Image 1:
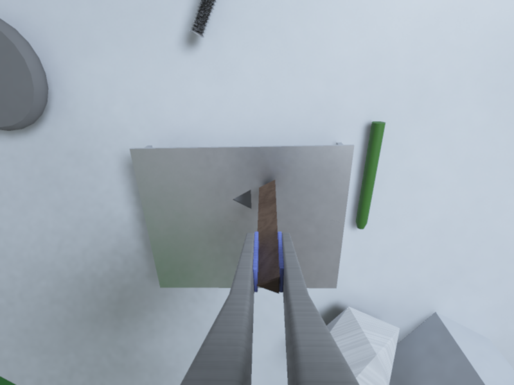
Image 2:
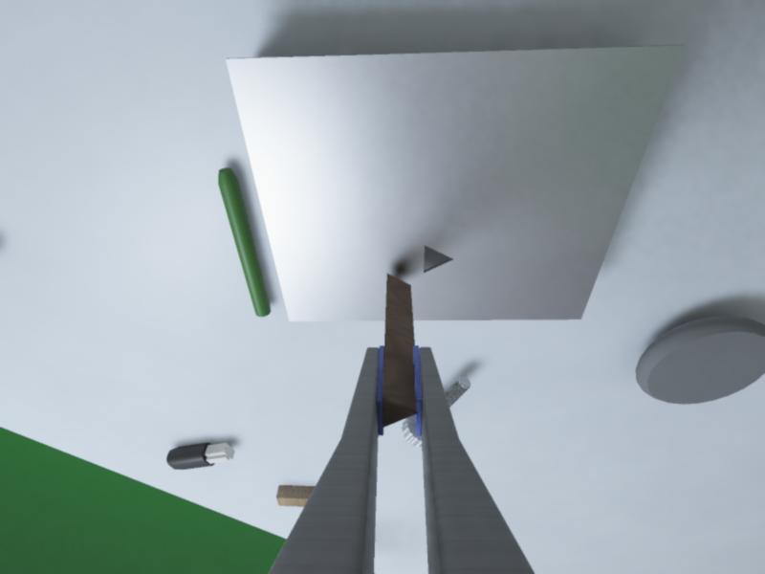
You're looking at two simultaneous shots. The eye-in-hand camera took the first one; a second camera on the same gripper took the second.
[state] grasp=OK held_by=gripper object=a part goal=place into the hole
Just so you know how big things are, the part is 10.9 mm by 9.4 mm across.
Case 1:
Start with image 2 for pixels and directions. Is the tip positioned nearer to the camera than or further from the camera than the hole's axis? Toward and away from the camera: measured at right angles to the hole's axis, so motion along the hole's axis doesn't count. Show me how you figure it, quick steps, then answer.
Image 2: tip at x=395, y=284, hole at x=434, y=259
Image 1: tip at x=269, y=186, hole at x=244, y=199
Let g be the gap along the axis, d the offset away from image 2's camera, and s the offset to the right in image 2
s ≈ -15.8 mm
In image 2 it looks 7.8 mm out along the axis: 0.59 g + 0.8 d + 0.07 s = 7.8
In image 1 it looks -9.5 mm out along the axis: 0.45 g - 0.87 d + 0.22 s = -9.5
Solving: g = 3.4 mm, d = 8.7 mm
Final answer: Further
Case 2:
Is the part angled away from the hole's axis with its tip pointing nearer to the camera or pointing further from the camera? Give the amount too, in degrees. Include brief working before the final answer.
Tip at x=395, y=284
50 mm back along its center line: x=395, y=367
If it were straight, that would be at x=395, y=388
The difference has a component of 19.5 px nearer to the camera
At about 2.12 px/mm, that's 19.5 / 2.12 = 9.2 mm
Its rear end leans asin(9.2 / 50) = 11° that way, so its tip points further from the camera
Final answer: 11° further
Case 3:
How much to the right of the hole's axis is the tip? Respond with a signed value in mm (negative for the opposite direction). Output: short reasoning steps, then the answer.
Tip at x=395, y=284, hole at x=434, y=259
Gap along the axis ≈ 3.2 mm
Pushed straight in, it lands at x=395, y=279
Its miss has a component of 40.1 px to the left
Scale that way ≈ 2.54 px/mm
Offset = 40.1 / 2.54 = 15.8 mm
Final answer: -15.8
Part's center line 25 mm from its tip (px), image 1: x=270, y=214
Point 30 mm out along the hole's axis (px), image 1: x=240, y=225
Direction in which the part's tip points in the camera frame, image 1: [0.03, -0.58, 0.81]
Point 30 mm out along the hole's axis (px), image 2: x=440, y=313
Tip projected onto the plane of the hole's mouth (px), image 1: x=269, y=184
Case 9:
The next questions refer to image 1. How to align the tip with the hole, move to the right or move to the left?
Left
